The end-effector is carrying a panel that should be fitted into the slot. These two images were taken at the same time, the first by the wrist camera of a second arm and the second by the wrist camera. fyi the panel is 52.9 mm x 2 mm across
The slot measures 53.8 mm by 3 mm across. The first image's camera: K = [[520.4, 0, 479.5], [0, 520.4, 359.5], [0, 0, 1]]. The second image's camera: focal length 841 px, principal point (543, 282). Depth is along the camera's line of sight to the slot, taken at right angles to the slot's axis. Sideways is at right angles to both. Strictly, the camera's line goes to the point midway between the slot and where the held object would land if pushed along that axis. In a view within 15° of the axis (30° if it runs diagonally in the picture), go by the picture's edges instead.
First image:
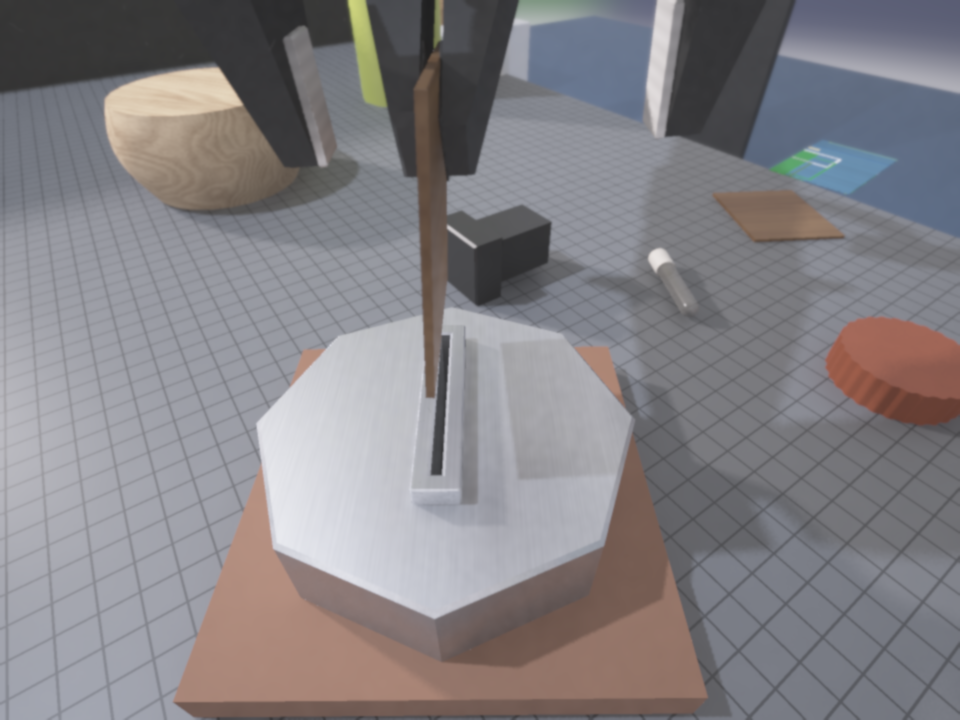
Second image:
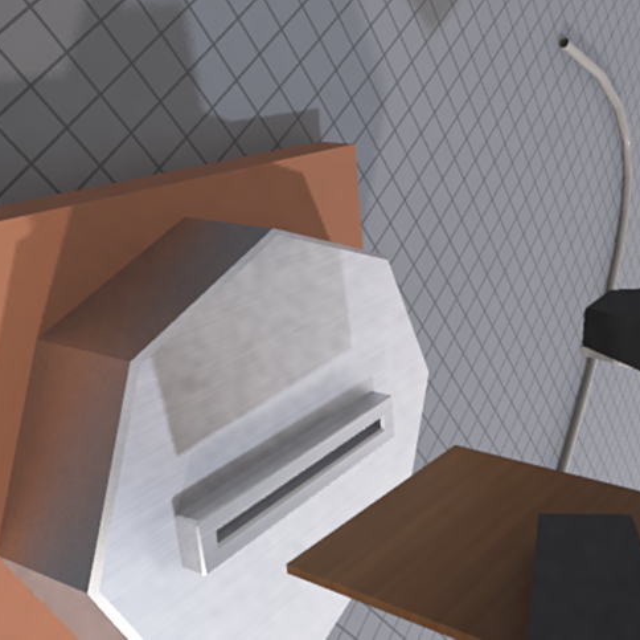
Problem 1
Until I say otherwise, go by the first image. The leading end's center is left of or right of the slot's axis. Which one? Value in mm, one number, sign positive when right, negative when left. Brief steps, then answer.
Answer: Leading end at (438, 330), slot at (441, 394)
Gap along the axis ≈ 21.1 mm
Pushed straight in, it lands at (442, 387)
Its miss has a component of 1.8 px right
Scale that way ≈ 3.53 px/mm
Offset = 1.8 / 3.53 = 0.5 mm
Final answer: 0.5
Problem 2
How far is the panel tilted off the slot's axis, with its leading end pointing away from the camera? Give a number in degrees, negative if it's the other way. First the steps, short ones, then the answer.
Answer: If it were straight, the panel would be seen about 51° from end-on
It's seen about 55° from end-on
Its tail end leans 55 - 51 = 4° farther from the camera, so its leading end points closer to the camera
Final answer: -4
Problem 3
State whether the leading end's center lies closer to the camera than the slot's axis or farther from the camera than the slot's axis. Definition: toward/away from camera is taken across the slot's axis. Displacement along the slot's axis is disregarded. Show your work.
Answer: The first image: leading end at (438, 330), slot at (441, 394)
The second image: leading end at (380, 501), slot at (311, 473)
Let g be the gap along the axis, d the offset away from the first image's camera, and s the offset to the right in the first image
s ≈ 0.5 mm
In the first image it looks 16.6 mm out along the axis: 0.7 g + 0.72 d = 16.6
In the second image it looks 15.5 mm out along the axis: 0.8 g - 0.43 d - 0.42 s = 15.5
Solving: g = 21.0 mm, d = 2.6 mm
Final answer: farther
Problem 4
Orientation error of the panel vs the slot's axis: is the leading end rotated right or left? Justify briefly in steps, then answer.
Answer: Leading end at (438, 330)
50 mm back along its center line: (434, 123)
If it were straight, that would be at (422, 129)
The difference has a component of 13.4 px right
At about 5.09 px/mm, that's 13.4 / 5.09 = 2.6 mm
Its tail end leans asin(2.6 / 50) = 3° that way, so its leading end points left
Final answer: left
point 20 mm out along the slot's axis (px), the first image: (437, 340)
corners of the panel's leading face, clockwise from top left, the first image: (440, 279), (447, 280), (435, 398), (425, 397)
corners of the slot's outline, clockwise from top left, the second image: (218, 531), (382, 418), (383, 428), (220, 544)
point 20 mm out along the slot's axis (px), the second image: (383, 494)
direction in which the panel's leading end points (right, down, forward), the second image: [-0.86, -0.11, 0.50]
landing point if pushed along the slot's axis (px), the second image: (302, 478)
